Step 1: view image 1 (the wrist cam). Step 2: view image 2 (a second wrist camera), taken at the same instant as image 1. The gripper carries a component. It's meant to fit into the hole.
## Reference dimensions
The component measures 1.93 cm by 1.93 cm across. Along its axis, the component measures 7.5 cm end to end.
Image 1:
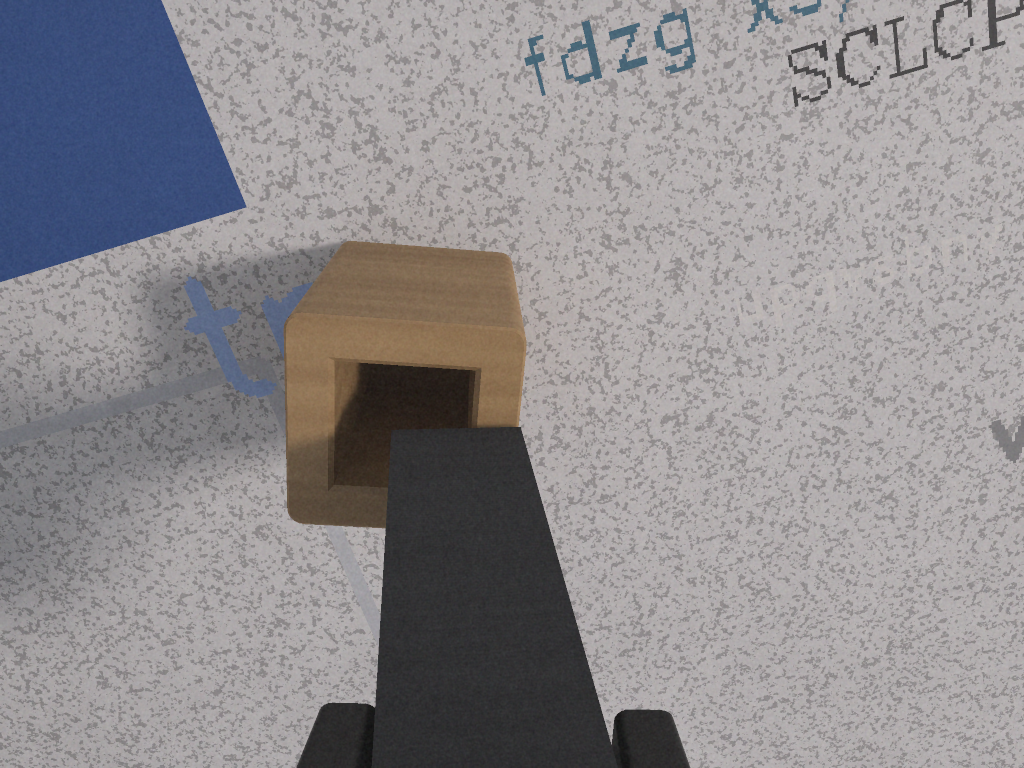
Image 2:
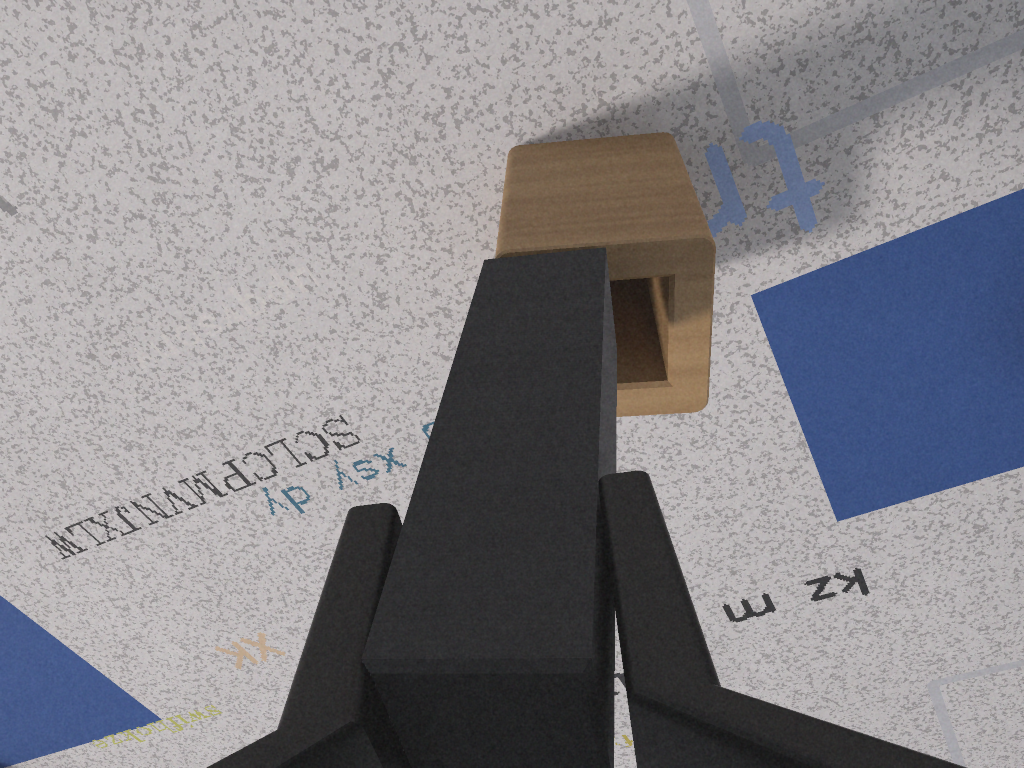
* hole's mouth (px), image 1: (402, 431)
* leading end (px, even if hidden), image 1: (456, 482)
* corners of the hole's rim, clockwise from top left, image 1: (333, 363), (475, 372), (466, 494), (333, 487)
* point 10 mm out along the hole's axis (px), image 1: (396, 462)
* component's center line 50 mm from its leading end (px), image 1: (481, 738)
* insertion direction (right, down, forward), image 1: [-0.04, -0.38, 0.93]
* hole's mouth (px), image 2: (607, 337)
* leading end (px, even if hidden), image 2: (552, 304)
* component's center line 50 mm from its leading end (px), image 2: (522, 524)
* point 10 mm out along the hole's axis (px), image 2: (610, 370)
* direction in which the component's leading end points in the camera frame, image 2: [0.11, -0.58, 0.81]
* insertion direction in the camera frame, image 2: [0.04, -0.58, 0.81]
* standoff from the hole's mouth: 0.9 mm
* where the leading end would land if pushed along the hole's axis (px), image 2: (552, 301)
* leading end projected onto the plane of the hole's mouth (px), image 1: (456, 479)
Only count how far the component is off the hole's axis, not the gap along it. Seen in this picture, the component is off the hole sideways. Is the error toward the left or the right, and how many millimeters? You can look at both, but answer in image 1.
Toward the right, 9.1 mm
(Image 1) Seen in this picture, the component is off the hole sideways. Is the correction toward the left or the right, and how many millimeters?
Toward the left, 9.1 mm
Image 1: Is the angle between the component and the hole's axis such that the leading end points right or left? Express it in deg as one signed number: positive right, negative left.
-4
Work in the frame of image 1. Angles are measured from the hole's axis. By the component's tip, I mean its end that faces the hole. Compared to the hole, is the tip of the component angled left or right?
Left.
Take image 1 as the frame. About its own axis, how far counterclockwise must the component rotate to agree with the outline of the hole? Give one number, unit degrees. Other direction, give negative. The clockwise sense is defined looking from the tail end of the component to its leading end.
-3
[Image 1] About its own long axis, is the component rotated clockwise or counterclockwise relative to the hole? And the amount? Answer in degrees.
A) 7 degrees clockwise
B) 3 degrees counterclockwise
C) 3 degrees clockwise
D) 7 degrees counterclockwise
B
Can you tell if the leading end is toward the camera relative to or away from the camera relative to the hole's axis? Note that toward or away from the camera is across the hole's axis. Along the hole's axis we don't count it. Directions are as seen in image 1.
away
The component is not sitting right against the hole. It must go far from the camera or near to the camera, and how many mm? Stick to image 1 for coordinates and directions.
Near to the camera, by 7.2 mm.
